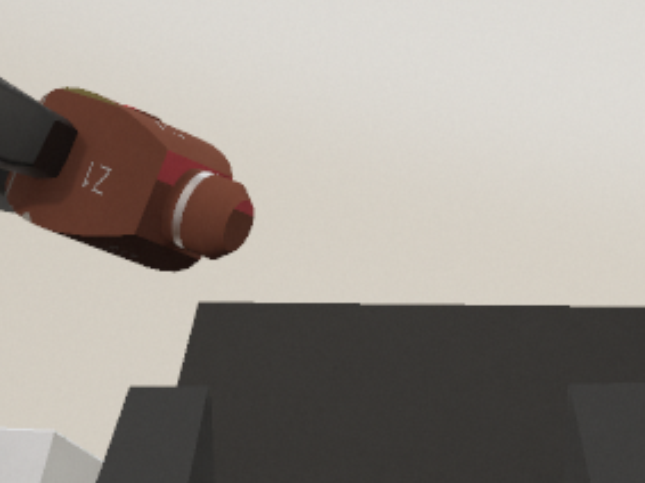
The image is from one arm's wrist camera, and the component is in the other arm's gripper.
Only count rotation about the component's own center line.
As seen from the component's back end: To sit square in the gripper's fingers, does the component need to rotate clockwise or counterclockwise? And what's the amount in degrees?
Counterclockwise, 6 degrees

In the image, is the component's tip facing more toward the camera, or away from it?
Toward

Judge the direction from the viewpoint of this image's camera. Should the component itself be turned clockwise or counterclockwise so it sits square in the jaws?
Clockwise
